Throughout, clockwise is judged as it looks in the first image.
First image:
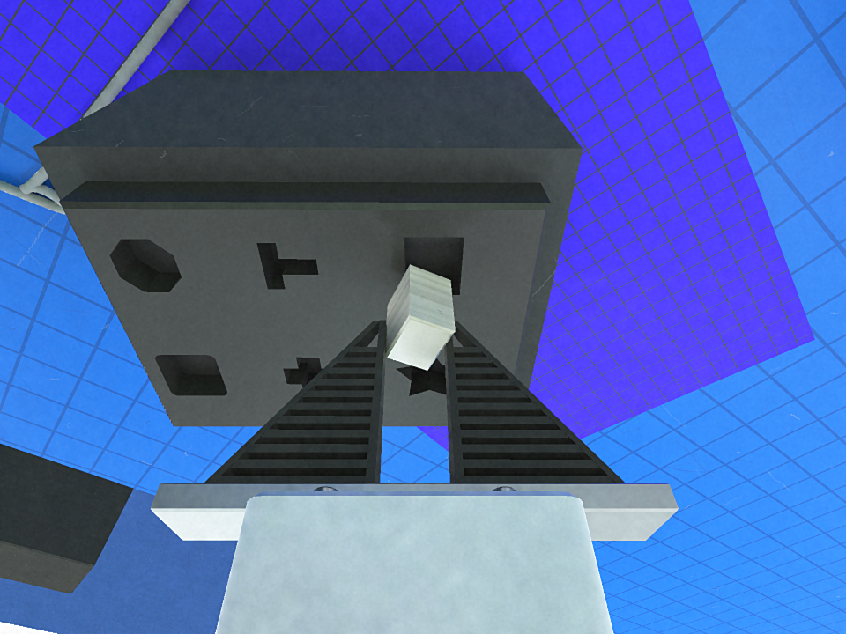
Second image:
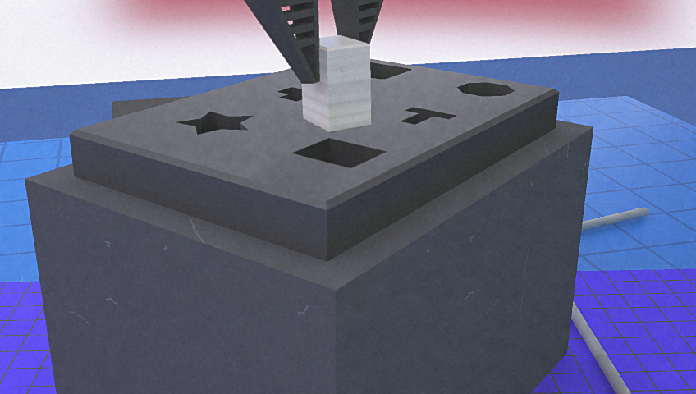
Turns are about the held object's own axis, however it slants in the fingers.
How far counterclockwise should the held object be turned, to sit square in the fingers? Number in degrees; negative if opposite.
+25

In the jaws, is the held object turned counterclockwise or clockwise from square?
Clockwise
